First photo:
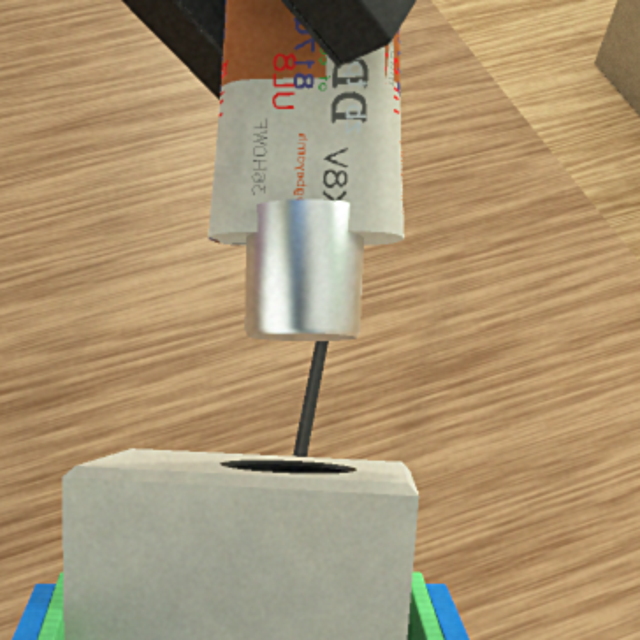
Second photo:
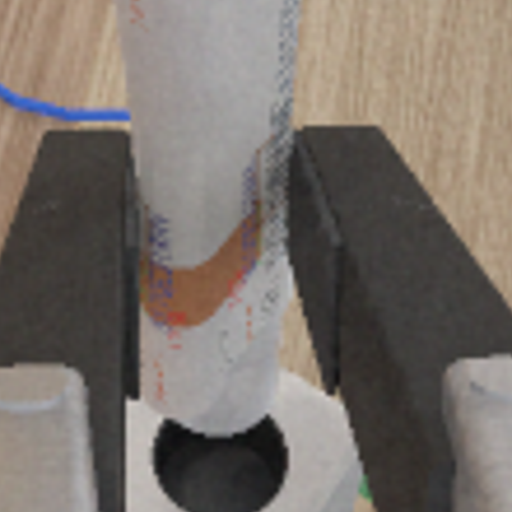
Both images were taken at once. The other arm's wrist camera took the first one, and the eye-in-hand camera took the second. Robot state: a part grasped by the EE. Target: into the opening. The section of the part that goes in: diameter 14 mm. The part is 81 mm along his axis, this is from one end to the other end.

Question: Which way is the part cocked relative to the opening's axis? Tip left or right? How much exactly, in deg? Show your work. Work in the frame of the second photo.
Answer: Tip at [217, 382]
50 mm back along its center line: [216, 104]
If it were straight, that would be at [242, 105]
The difference has a component of 26.7 px left
At about 11.28 px/mm, that's 26.7 / 11.28 = 2.4 mm
Its back end leans asin(2.4 / 50) = 3° that way, so its tip points right
Answer: 3 deg right
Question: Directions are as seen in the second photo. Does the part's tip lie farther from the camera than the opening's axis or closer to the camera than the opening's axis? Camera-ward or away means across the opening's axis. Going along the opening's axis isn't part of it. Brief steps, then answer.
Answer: The second photo: tip at [217, 382], opening at [220, 455]
The first photo: tip at [302, 337], opening at [288, 466]
Let g be the gap along the axis, d the offset away from the second photo's camera, and s the offset to the right in the second photo
s ≈ -1.2 mm
In the second photo it looks 8.1 mm out along the axis: 0.44 g + 0.9 d + 0.01 s = 8.1
In the first photo it looks 15.5 mm out along the axis: 1.0 g + 0.04 d - 0.08 s = 15.5
Solving: g = 15.3 mm, d = 1.5 mm
Answer: farther
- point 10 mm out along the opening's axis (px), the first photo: [292, 383]
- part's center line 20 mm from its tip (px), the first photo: [307, 159]
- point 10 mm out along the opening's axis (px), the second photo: [224, 417]
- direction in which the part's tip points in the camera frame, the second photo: [0.02, 0.68, 0.74]
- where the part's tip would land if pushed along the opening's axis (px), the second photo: [211, 443]
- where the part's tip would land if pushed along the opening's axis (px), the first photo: [295, 465]
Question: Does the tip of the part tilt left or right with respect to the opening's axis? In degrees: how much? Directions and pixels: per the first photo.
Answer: 1 deg right
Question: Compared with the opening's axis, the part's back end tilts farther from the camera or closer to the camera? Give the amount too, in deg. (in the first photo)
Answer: 2 deg farther
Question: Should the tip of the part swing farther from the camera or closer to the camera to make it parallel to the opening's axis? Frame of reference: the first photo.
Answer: farther
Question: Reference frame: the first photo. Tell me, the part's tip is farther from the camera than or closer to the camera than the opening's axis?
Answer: farther
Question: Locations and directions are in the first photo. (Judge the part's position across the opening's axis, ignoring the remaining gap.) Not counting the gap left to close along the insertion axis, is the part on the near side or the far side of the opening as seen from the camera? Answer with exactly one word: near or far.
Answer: far
